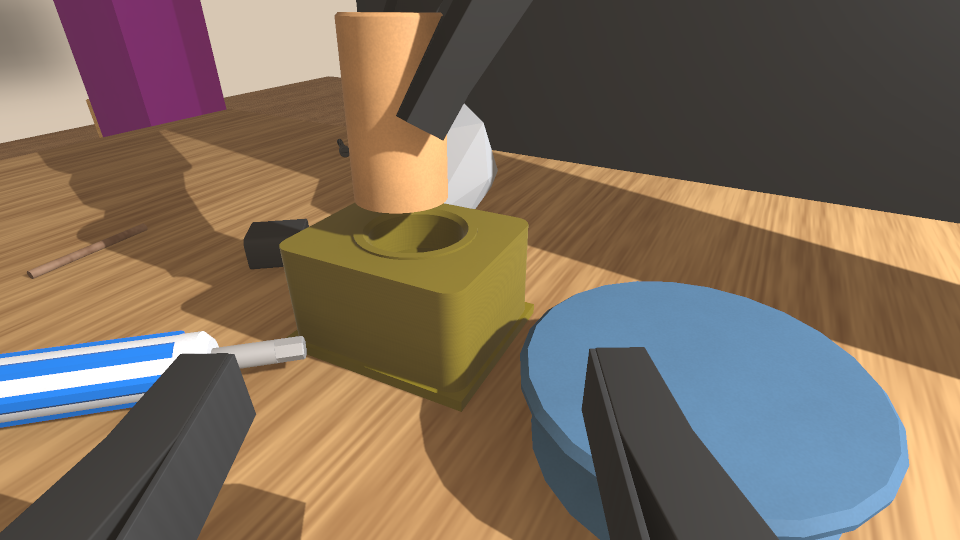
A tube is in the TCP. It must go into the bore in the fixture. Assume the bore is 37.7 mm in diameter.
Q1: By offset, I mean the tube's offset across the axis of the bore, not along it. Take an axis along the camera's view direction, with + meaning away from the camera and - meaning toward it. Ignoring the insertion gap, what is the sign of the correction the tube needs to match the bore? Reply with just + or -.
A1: -
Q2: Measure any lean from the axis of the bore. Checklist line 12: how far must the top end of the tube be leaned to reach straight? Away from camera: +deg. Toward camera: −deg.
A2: -2.5°
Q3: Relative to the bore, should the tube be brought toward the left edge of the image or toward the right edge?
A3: It should be brought toward the right edge.
